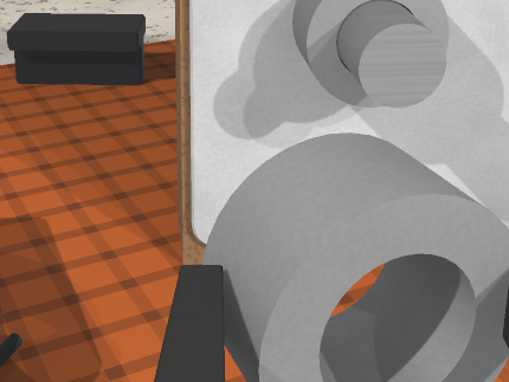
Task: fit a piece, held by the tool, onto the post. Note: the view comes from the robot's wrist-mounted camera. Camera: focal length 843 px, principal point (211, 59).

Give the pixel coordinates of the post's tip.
(402, 66)
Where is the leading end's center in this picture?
(323, 254)
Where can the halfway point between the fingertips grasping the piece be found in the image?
(364, 301)
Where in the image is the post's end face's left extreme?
(358, 67)
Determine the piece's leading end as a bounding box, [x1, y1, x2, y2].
[201, 132, 434, 366]
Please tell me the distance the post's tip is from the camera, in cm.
19.1 cm
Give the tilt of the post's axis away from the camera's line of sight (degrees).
26 degrees
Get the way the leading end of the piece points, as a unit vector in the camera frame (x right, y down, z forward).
[-0.34, -0.28, 0.90]
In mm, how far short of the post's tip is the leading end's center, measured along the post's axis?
74 mm
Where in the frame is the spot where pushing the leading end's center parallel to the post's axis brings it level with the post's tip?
(249, 71)
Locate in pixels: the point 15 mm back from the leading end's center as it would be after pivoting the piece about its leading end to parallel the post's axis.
(350, 322)
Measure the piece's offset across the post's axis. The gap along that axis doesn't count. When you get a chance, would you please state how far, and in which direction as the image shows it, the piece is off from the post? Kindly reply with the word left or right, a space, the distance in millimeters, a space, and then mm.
left 34 mm
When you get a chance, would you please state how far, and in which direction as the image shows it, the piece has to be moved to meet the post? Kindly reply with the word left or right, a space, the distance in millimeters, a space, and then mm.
right 34 mm
